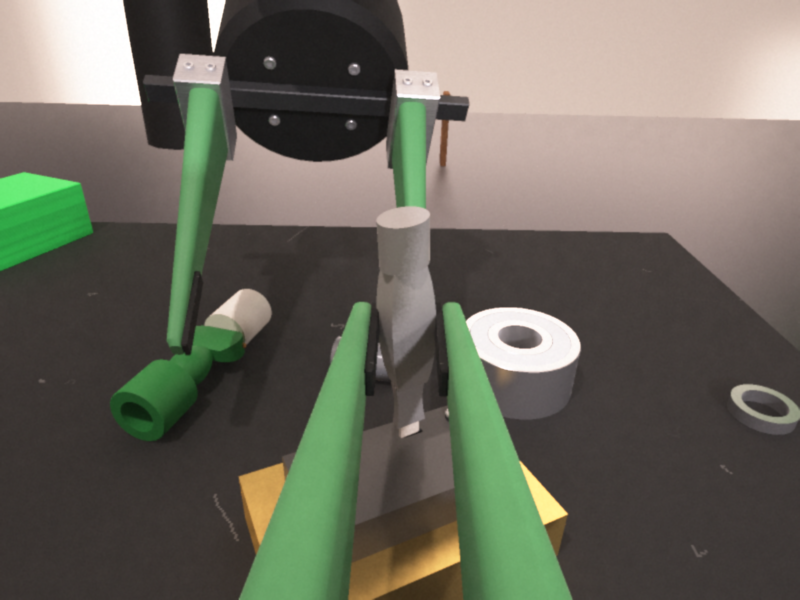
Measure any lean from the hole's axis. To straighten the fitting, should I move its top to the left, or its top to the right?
Top to the right

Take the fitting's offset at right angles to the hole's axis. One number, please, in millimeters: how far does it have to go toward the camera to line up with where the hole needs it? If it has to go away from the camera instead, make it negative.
-3.3 mm

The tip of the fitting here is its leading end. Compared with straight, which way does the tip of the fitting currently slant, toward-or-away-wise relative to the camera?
Away from the camera

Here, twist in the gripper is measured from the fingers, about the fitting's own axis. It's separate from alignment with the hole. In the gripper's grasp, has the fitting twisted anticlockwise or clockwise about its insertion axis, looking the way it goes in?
Anticlockwise

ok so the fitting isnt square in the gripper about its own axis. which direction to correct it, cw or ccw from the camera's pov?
cw

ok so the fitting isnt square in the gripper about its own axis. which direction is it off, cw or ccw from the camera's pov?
ccw

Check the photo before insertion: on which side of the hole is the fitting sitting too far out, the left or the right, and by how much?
The left, 0.7 mm
